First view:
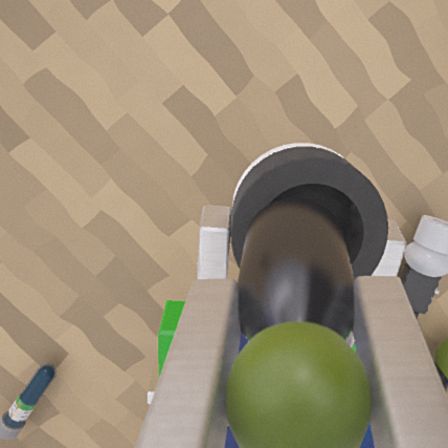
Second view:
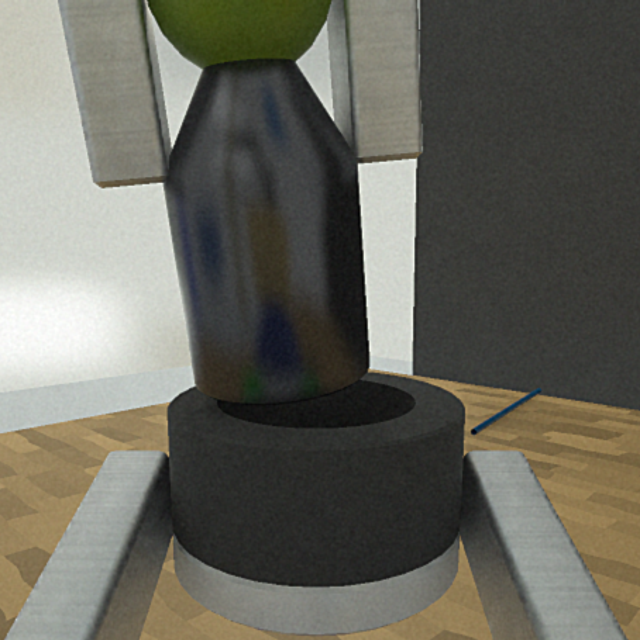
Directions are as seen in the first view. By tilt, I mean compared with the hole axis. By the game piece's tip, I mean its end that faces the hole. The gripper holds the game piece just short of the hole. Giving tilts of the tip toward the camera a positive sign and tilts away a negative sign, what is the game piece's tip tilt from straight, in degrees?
+5°
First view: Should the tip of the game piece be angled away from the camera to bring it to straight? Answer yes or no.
yes
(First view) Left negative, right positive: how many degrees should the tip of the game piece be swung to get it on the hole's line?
-8°
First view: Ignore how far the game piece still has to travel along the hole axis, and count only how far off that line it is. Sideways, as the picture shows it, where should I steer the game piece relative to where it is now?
Further right
